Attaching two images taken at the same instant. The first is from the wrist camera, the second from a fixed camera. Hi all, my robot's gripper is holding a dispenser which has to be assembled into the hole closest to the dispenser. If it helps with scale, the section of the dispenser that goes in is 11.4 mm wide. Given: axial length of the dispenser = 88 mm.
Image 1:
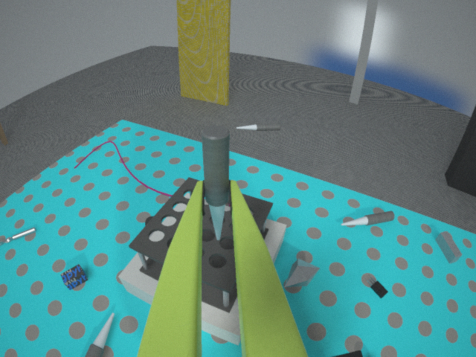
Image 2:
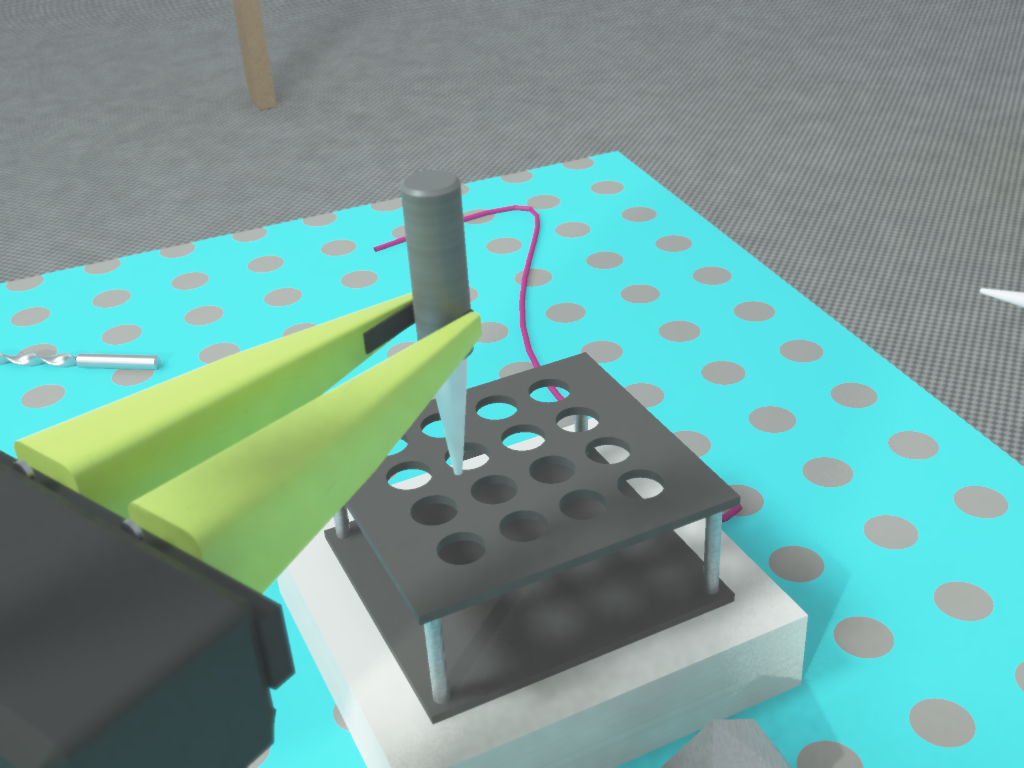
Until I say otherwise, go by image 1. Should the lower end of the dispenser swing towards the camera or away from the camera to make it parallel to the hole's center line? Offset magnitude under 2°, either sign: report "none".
none

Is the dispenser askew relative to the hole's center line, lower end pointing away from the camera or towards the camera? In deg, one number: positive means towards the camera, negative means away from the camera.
0

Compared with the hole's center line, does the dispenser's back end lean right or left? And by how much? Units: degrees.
0°
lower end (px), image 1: (218, 238)
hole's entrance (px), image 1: (217, 260)
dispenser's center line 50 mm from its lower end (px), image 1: (216, 186)
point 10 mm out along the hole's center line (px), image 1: (217, 253)
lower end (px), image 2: (458, 472)
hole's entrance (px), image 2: (461, 548)
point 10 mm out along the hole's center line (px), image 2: (458, 521)
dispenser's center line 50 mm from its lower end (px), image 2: (443, 317)
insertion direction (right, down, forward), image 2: [0.05, 0.84, 0.55]
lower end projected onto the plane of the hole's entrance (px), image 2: (465, 548)
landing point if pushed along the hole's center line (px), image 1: (219, 260)
